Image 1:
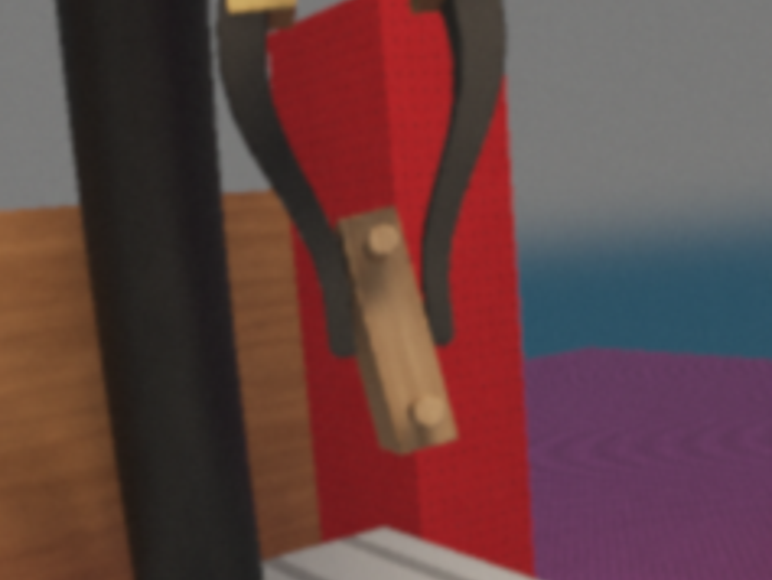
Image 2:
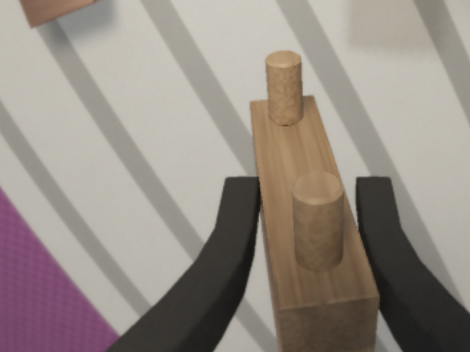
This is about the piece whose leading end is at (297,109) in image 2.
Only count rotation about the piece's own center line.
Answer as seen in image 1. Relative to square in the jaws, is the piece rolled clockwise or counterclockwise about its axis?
counterclockwise
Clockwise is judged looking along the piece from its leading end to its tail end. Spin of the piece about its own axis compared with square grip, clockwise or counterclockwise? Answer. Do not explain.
counterclockwise
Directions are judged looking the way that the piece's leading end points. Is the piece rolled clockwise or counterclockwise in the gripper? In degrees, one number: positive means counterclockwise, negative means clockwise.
-9
